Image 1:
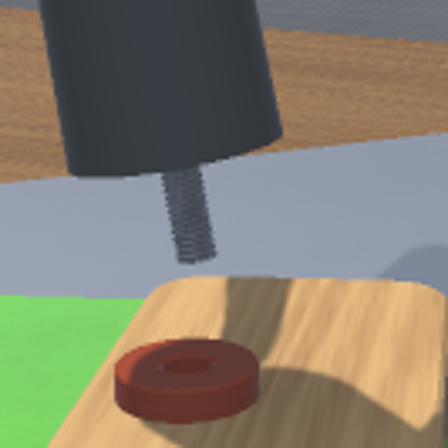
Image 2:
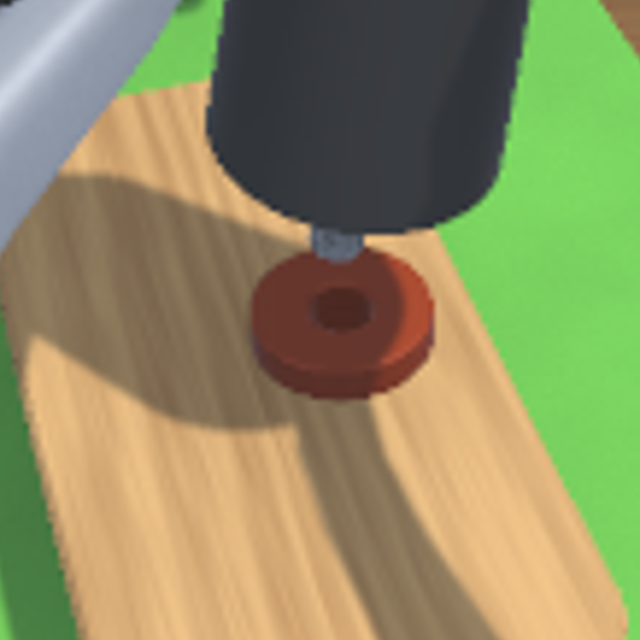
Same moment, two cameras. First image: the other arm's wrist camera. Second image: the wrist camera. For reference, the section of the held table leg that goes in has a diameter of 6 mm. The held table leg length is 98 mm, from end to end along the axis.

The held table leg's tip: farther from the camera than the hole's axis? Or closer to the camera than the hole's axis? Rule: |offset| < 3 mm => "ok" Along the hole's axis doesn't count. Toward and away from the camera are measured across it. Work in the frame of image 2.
Closer

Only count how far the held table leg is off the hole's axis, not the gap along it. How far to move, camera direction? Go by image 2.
4.4 mm away from the camera.

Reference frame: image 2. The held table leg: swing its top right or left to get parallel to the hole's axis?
Left

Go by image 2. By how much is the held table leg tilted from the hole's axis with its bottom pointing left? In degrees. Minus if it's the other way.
10
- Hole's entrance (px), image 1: (186, 362)
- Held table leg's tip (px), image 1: (197, 259)
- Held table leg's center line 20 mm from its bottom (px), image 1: (170, 120)
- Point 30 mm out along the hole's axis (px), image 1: (179, 156)
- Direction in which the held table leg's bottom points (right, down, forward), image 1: [0.15, 0.96, 0.25]
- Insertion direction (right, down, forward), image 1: [-0.01, 0.95, 0.30]
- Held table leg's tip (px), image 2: (335, 243)
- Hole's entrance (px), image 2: (340, 305)
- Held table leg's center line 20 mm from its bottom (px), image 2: (360, 101)
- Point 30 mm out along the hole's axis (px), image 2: (327, 104)
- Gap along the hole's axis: 14.1 mm
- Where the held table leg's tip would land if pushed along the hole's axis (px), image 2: (341, 333)
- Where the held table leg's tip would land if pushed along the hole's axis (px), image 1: (200, 351)

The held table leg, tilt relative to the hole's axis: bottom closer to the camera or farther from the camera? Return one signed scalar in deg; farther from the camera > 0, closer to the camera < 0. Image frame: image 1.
-4
